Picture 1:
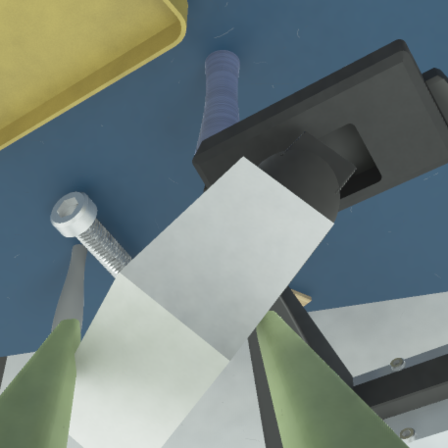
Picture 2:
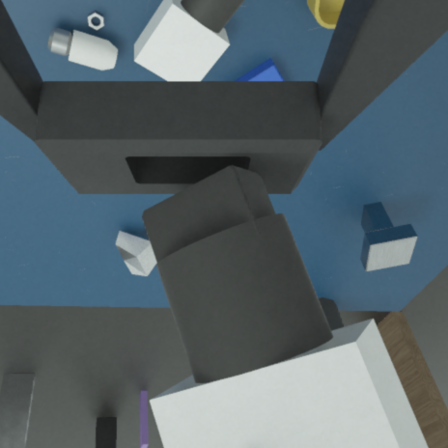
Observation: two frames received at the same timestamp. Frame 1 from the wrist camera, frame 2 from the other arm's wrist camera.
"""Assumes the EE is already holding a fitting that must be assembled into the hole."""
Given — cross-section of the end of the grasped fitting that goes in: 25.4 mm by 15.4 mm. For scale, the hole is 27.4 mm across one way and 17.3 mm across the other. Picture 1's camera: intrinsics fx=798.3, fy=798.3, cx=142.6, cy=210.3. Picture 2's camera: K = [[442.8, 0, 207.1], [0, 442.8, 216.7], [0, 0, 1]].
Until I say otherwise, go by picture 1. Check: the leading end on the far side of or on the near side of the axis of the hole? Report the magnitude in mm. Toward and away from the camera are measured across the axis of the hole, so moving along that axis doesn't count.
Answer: far side, 0.8 mm
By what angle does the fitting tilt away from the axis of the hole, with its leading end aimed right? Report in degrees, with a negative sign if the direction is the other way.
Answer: 18
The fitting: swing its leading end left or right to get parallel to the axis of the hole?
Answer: left
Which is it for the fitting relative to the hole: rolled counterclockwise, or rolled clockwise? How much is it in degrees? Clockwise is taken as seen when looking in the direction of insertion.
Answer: counterclockwise, 30 deg
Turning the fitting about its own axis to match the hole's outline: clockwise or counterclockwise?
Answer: clockwise
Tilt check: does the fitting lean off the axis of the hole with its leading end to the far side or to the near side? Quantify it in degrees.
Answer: near side, 8 deg
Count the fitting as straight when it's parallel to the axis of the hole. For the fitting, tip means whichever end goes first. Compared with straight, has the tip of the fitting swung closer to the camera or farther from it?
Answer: closer
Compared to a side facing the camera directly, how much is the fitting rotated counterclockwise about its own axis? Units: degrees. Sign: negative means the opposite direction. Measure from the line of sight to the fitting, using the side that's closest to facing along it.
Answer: 5
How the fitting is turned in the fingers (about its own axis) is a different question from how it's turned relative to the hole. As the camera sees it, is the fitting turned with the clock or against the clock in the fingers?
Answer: with
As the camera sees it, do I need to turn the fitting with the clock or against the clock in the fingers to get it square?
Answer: against
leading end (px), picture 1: [307, 182]
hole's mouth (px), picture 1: [318, 174]
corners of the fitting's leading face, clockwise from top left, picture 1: [306, 131], [356, 166], [307, 230], [262, 197]
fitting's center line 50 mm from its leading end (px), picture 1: [216, 286]
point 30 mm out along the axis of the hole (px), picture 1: [313, 221]
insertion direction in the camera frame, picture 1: [0.23, -0.39, 0.89]
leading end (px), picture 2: [200, 191]
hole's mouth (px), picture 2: [189, 171]
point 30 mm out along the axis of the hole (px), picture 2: [187, 301]
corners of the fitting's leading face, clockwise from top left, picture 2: [142, 211], [230, 165], [256, 172], [175, 213]
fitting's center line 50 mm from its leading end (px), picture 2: [279, 408]
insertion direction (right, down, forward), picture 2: [0.00, -0.96, 0.27]
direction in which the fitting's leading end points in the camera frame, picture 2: [-0.34, -0.92, 0.20]
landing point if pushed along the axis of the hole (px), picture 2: [200, 172]
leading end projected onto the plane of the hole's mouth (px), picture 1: [308, 175]
